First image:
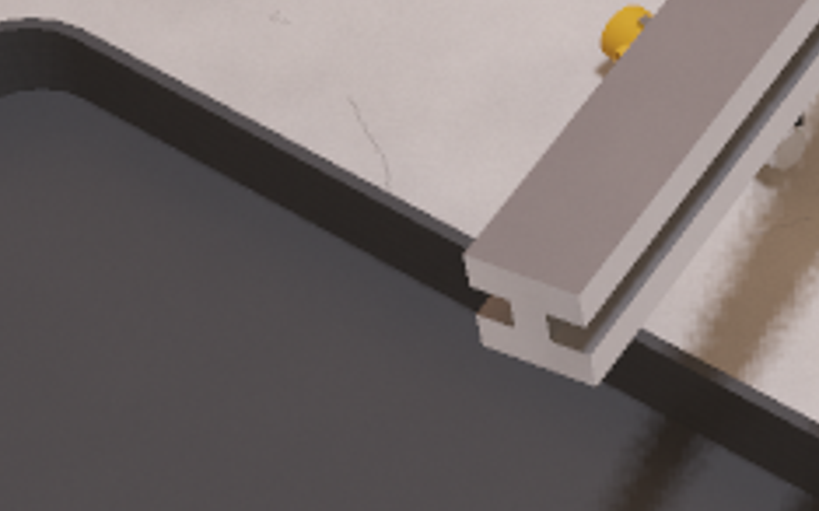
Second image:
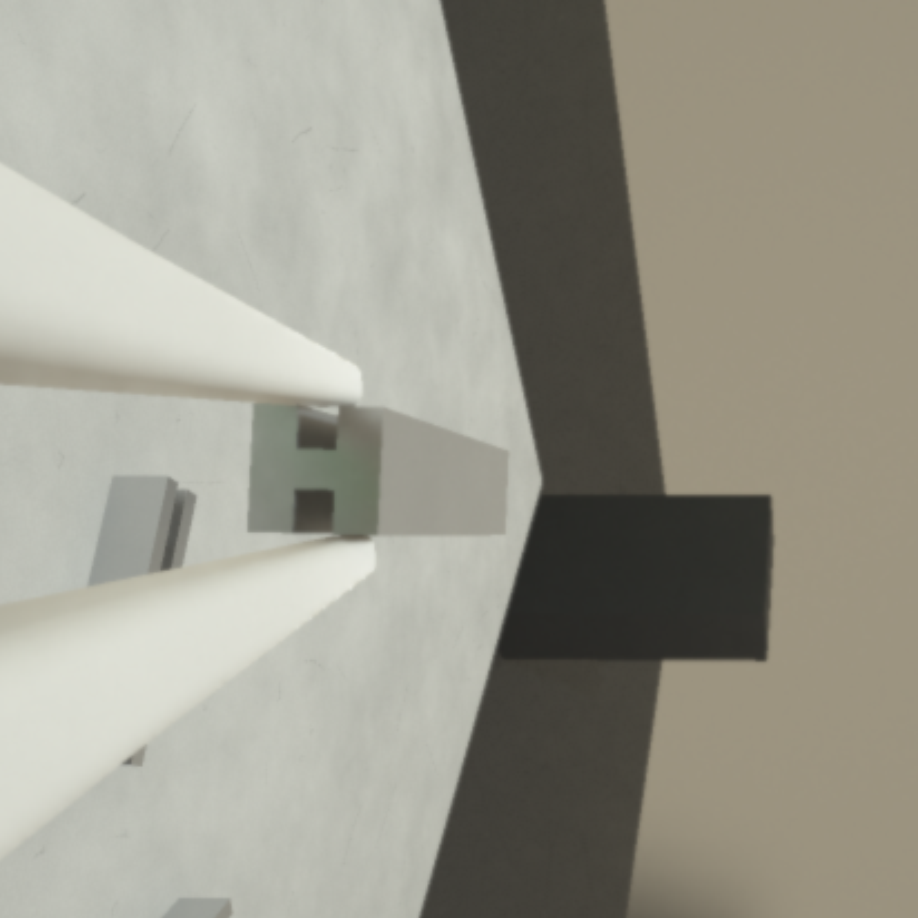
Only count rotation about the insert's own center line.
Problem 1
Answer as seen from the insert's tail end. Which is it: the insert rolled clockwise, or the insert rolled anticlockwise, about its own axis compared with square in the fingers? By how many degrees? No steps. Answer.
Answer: 6° clockwise
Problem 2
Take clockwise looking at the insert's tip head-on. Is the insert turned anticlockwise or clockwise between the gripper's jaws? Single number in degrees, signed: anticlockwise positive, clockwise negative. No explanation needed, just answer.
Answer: 6
